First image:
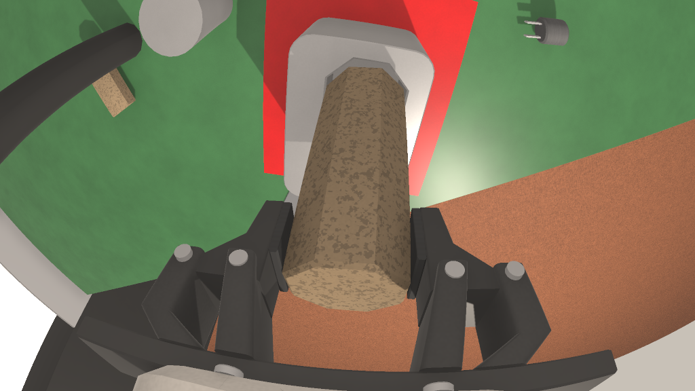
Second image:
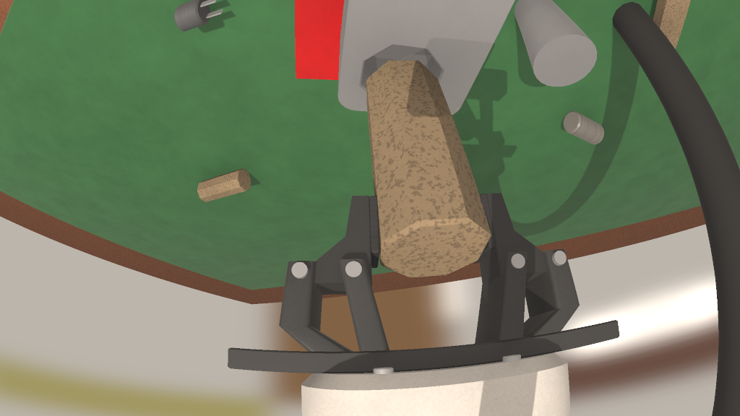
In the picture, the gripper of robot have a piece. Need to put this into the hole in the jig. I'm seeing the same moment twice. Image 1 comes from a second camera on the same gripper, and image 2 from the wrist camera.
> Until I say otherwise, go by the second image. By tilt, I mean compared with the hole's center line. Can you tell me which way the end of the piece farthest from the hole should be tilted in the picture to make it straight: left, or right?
Left
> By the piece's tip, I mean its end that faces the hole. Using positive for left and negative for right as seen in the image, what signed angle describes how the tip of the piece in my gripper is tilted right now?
3.3°
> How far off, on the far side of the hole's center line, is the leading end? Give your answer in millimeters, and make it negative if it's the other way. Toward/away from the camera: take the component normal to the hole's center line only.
2.7
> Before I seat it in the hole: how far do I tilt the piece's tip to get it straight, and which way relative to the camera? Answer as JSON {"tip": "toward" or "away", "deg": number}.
{"tip": "toward", "deg": 11.6}
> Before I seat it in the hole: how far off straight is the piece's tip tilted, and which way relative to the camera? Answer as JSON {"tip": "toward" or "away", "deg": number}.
{"tip": "away", "deg": 11.6}
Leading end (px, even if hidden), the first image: [365, 98]
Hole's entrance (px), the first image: [364, 99]
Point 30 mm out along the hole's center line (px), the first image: [362, 129]
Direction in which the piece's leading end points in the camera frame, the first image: [0.09, -0.79, 0.60]
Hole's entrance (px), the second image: [401, 77]
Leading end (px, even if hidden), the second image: [401, 89]
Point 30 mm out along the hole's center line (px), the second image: [407, 125]
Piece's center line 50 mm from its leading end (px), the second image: [417, 163]
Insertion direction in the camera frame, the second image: [-0.03, -0.91, 0.42]
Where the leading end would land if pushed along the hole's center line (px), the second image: [400, 81]
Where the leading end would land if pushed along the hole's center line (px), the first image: [365, 93]
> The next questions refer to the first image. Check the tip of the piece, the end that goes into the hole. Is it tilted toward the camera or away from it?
Toward the camera
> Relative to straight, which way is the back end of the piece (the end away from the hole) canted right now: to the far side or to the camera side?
Far side
